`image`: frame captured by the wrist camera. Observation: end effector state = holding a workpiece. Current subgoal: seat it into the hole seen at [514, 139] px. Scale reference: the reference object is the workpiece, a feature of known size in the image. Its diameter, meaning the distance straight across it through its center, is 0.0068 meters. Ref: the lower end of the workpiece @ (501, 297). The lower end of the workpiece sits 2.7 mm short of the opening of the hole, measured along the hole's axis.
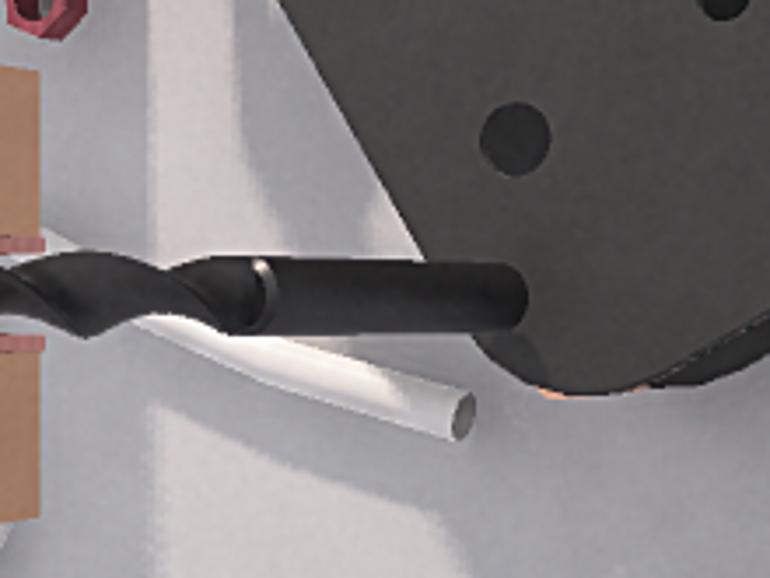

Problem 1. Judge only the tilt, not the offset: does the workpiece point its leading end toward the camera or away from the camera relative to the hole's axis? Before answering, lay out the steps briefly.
Leading end at (501, 297)
50 mm back along its center line: (145, 295)
If it were straight, that would be at (218, 298)
The difference has a component of 76.3 px away from the camera
At about 10.8 px/mm, that's 76.3 / 10.8 = 7.1 mm
Its tail end leans asin(7.1 / 50) = 8° that way, so its leading end points toward the camera
Final answer: Toward

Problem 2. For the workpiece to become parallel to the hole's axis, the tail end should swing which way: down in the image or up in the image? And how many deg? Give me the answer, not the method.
1 deg up
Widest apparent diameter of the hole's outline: 76 px
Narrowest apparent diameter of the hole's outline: 70 px
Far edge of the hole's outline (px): (479, 138)
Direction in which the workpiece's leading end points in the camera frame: [0.75, 0.01, 0.66]
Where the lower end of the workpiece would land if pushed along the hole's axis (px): (513, 297)
